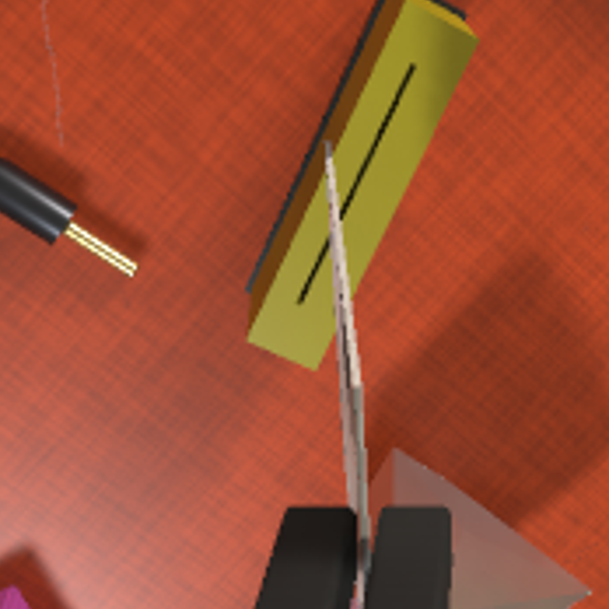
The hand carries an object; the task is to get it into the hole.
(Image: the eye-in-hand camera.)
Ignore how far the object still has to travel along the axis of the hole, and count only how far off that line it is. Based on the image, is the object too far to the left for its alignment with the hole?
Yes

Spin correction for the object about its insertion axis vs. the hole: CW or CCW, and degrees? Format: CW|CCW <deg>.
CW 28

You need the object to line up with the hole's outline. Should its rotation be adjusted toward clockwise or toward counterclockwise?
It should be adjusted toward clockwise.

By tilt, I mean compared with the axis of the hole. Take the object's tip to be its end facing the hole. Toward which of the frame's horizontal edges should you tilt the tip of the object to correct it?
Toward the bottom edge

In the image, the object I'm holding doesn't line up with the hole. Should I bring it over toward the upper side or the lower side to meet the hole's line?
upper
